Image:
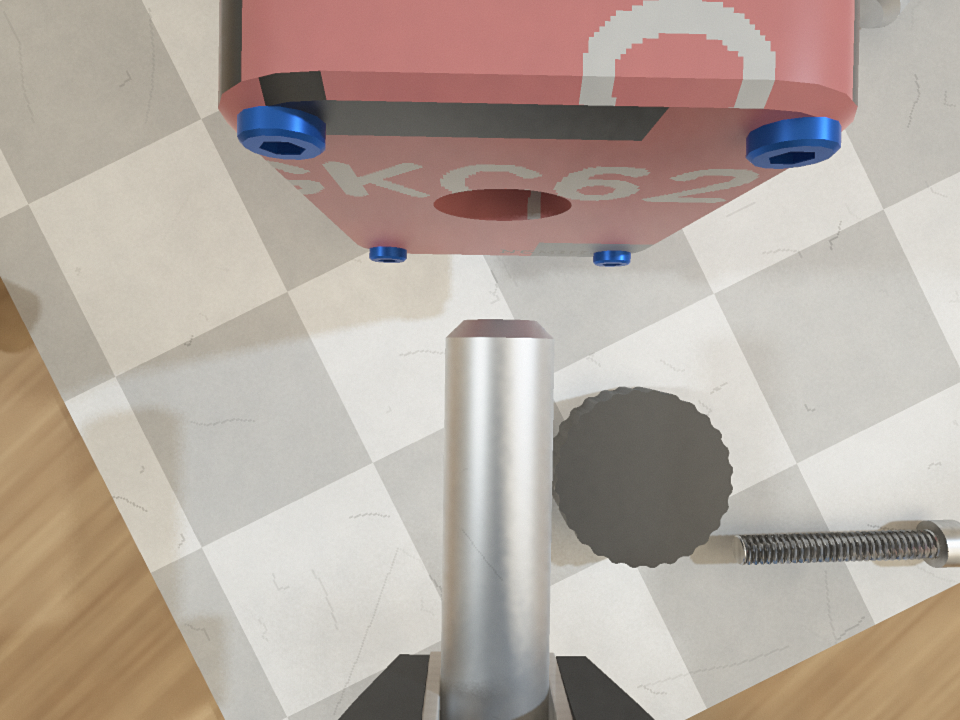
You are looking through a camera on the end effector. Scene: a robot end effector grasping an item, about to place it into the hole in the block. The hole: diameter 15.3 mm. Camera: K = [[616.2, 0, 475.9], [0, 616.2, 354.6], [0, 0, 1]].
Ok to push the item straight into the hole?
Yes. It's lined up and straight, so slide it straight in.

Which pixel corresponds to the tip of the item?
(500, 320)

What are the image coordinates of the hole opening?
(502, 206)

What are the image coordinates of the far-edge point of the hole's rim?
(501, 220)

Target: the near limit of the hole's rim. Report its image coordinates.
(502, 188)

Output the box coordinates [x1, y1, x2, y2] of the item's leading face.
[463, 319, 536, 322]

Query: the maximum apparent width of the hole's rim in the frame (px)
138

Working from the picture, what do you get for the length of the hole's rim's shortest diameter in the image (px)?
32

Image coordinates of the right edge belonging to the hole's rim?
(571, 207)

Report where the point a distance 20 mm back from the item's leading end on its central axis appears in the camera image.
(497, 496)

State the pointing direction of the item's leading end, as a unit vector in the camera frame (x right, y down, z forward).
[0.01, -1.00, -0.01]

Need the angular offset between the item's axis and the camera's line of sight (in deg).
87.5

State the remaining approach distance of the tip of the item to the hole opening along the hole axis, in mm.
12.7 mm

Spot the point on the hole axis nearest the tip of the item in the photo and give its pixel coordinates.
(500, 320)

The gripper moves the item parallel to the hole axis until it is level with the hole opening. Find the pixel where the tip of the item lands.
(501, 208)

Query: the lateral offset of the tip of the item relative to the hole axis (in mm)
1.0
